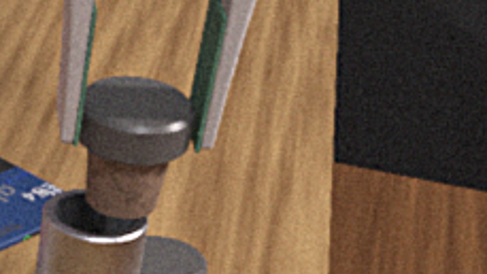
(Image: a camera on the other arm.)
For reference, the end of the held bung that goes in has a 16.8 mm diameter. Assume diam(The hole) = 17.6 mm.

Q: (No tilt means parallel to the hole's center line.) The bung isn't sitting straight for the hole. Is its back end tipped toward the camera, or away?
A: Toward

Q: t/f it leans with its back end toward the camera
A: true

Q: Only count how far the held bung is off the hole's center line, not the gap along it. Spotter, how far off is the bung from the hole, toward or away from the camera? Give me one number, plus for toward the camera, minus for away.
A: -3.8 mm

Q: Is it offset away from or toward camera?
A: Away

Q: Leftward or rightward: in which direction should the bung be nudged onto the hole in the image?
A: Leftward

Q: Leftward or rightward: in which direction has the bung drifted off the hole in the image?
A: Rightward

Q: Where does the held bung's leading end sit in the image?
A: [121, 199]

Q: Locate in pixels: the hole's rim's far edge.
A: [98, 193]

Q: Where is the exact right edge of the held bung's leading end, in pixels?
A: [156, 204]

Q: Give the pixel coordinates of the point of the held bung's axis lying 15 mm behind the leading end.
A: [131, 136]

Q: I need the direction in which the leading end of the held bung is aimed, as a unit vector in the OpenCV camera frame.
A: [-0.05, 0.82, 0.57]

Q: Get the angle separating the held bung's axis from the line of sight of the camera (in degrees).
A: 58.9

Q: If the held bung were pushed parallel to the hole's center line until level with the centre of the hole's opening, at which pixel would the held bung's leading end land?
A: [119, 207]

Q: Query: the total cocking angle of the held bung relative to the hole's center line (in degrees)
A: 3.0
